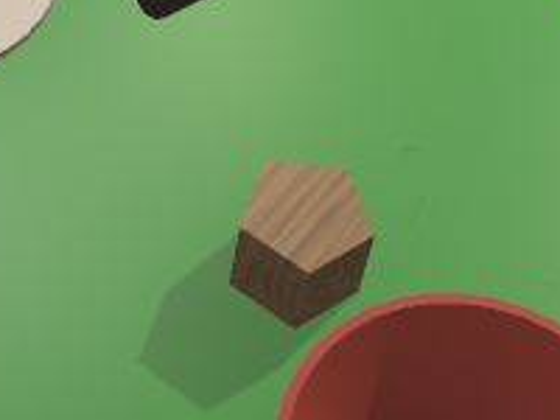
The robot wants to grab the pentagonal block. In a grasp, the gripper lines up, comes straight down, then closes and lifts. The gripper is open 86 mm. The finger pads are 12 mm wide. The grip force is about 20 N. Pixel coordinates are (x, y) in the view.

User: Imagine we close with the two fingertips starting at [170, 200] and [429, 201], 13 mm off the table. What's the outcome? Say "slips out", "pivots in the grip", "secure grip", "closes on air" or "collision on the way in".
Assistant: secure grip
